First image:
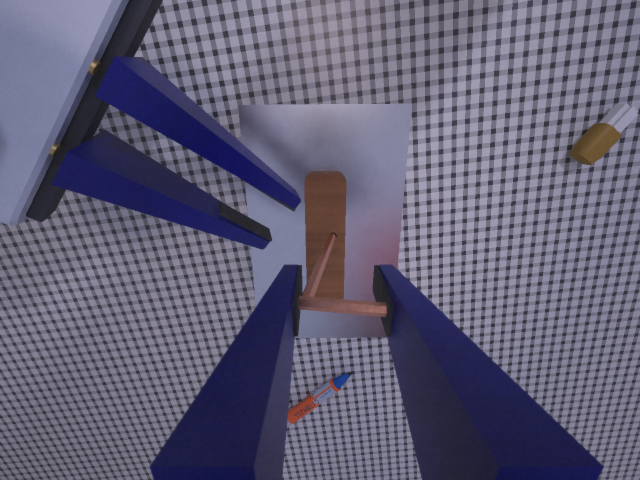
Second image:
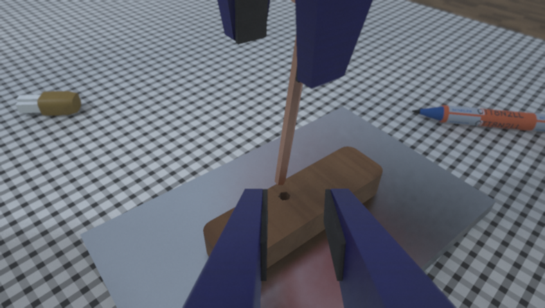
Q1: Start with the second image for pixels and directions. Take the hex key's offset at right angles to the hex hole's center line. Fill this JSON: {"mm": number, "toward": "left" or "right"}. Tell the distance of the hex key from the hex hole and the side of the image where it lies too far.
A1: {"mm": 2, "toward": "left"}
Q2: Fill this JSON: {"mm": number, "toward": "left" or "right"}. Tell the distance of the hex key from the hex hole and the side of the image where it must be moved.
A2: {"mm": 2, "toward": "right"}
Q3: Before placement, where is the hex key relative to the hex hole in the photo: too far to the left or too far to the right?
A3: It's too far to the left.
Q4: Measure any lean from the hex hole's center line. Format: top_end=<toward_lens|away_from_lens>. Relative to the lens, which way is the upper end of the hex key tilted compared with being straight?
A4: top_end=toward_lens
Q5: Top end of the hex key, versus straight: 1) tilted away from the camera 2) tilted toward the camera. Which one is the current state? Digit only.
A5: 2
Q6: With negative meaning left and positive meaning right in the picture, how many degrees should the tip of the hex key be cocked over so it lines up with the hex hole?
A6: 4°
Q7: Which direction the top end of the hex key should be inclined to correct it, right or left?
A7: It should be inclined to the left.
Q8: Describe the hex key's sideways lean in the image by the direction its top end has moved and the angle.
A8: Right, 4°
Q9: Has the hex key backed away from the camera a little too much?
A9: No
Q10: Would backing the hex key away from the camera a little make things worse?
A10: No
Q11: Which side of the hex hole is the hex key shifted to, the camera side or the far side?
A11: The camera side, 3 mm.
